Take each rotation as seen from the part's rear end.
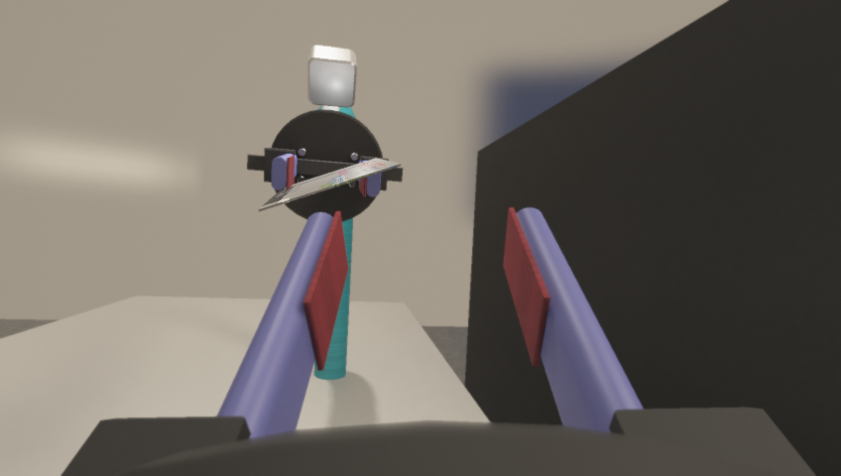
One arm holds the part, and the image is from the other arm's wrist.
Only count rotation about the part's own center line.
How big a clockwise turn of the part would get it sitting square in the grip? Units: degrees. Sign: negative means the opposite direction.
-22
